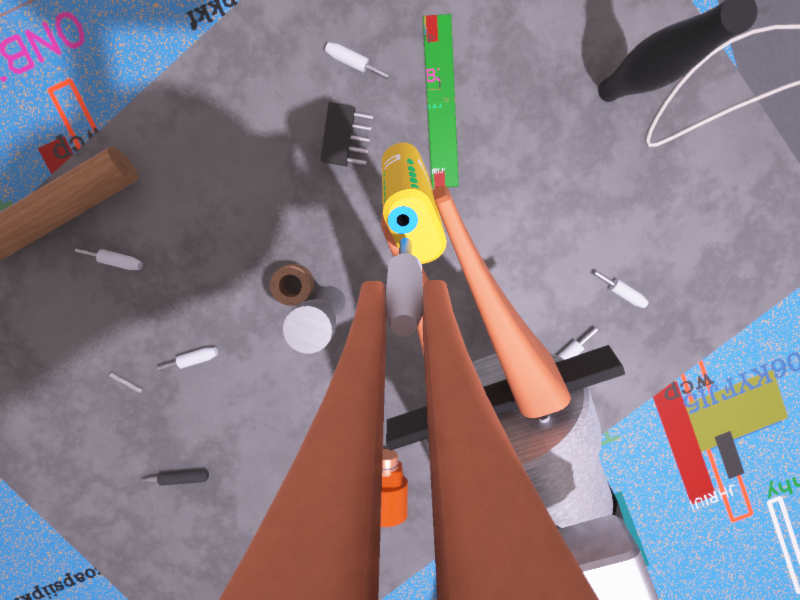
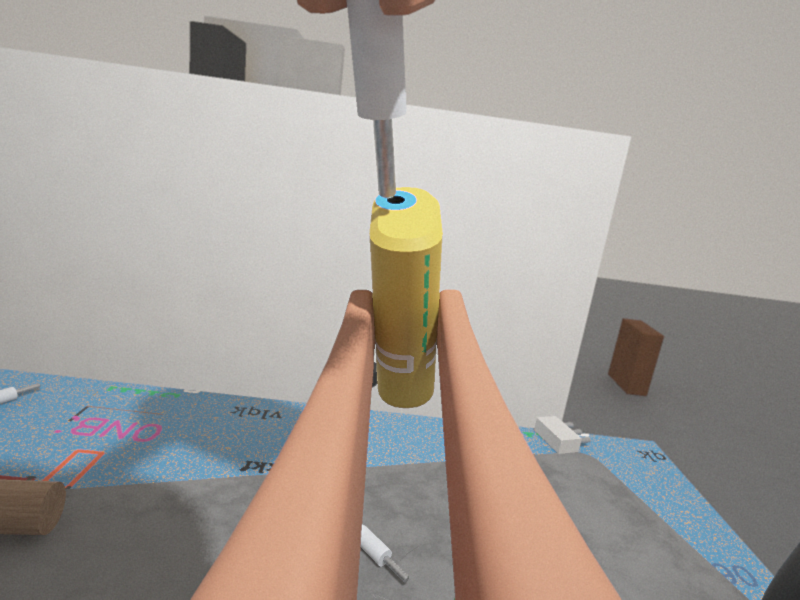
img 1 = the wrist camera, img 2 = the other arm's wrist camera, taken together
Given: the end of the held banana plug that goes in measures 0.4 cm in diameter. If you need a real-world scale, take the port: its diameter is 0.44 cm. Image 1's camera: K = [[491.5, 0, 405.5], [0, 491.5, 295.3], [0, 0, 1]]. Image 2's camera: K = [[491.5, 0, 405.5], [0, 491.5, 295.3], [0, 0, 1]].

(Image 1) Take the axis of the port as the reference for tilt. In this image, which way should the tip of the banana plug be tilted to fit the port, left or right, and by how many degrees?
Left, 3.2 degrees

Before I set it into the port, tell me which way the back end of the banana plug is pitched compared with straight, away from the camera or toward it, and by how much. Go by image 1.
Toward the camera by 2.3°

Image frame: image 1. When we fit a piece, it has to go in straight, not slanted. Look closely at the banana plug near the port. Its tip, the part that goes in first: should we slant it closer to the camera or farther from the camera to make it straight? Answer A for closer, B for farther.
A

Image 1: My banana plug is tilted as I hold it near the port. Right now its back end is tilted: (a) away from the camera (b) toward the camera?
b

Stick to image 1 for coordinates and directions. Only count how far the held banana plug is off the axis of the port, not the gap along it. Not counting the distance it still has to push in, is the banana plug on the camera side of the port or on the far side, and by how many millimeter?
On the far side, 6.1 mm.

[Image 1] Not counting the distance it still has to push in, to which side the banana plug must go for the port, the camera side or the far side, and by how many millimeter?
To the camera side, 6.1 mm.
